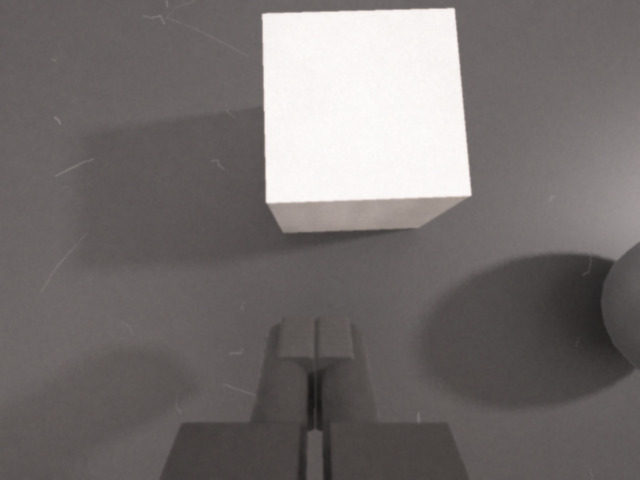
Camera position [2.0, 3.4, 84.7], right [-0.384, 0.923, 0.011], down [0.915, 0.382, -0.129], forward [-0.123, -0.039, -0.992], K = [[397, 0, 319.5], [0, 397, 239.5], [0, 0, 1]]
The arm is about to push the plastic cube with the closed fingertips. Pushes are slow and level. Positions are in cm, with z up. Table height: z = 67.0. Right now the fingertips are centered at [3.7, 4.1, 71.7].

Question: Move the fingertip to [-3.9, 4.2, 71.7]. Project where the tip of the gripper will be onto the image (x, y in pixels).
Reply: [405, 141]

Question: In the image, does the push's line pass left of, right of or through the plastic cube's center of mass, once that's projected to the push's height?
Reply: Right of it

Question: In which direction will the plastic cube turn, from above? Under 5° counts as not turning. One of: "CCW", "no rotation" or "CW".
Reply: CCW

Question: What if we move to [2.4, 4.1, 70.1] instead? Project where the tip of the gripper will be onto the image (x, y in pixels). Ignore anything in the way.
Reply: [329, 309]

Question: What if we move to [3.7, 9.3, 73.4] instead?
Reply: [492, 437]

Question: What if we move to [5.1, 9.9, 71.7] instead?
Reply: [472, 468]

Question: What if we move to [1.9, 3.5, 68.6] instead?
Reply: [319, 291]
